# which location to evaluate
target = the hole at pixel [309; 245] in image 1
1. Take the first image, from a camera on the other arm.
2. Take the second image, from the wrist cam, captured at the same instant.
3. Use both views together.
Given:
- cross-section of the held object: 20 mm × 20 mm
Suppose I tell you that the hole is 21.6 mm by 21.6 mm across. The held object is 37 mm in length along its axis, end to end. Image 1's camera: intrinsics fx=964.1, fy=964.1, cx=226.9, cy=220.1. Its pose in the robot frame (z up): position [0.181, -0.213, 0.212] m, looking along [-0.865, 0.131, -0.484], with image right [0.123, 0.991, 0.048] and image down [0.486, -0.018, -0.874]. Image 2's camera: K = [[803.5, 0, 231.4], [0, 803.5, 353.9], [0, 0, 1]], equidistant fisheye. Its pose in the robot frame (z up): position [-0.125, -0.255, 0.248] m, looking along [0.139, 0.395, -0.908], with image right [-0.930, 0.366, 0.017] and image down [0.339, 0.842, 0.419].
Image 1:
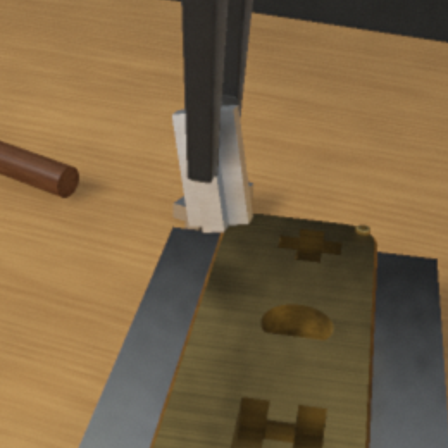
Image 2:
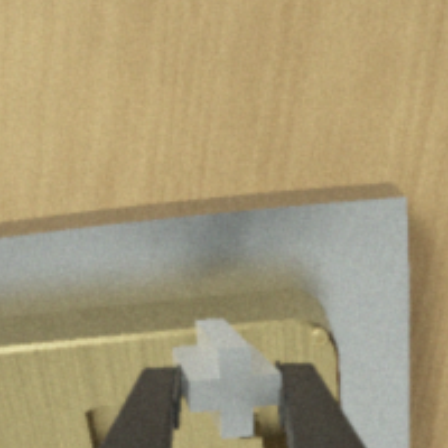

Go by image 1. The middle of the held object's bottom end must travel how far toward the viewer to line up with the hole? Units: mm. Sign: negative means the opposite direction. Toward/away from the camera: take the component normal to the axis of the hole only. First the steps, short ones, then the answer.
Image 1: leading end at [221, 221], hole at [309, 245]
Image 2: leading end at [211, 357], hole at [275, 423]
Let g be the gap along the axis, d the offset away from image 1's camera, and s the offset to the right in image 1
s ≈ -30.3 mm
In image 1 it looks 4.5 mm out along the axis: 0.87 g + 0.5 d + 0.03 s = 4.5
In image 2 it looks -14.2 mm across the axis (right is positive): 1.0 d + 0.04 s = -14.2
Solving: g = 13.7 mm, d = -13.0 mm
Answer: -13.0

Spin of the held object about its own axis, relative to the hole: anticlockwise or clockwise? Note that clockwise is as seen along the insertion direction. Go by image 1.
clockwise

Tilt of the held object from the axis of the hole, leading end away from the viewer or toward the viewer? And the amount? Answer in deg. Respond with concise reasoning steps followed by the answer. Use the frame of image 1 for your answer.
If it were straight, the held object would be seen about 61° from end-on
It's seen about 73° from end-on
Its rear end leans 73 - 61 = 12° away from the viewer, so its leading end points toward the viewer
Answer: 12° toward

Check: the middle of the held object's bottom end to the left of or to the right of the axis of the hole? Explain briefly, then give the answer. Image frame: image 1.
Leading end at [221, 221], hole at [309, 245]
Gap along the axis ≈ 13.6 mm
Pushed straight in, it lands at [219, 257]
Its miss has a component of 89.5 px to the left
Scale that way ≈ 2.95 px/mm
Offset = 89.5 / 2.95 = 30.3 mm
Answer: left

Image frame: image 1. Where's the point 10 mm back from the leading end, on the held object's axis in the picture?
[216, 192]

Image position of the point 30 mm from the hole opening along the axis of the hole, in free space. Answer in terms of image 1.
[318, 166]

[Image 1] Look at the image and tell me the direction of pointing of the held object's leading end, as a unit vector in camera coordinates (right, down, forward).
[0.13, 0.95, 0.30]

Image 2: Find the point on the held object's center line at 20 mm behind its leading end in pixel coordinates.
[223, 374]

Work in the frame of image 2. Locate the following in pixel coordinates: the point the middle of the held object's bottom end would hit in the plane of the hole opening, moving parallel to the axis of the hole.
[211, 336]

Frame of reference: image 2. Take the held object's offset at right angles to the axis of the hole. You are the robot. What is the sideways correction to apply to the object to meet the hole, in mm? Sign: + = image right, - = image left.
+16.2 mm

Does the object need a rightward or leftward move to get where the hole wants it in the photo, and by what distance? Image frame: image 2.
Rightward, 16.2 mm

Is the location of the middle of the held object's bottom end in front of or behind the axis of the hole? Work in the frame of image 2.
in front

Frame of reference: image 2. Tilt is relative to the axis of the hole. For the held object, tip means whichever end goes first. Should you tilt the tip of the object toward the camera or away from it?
toward

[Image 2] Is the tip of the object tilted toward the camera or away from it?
away
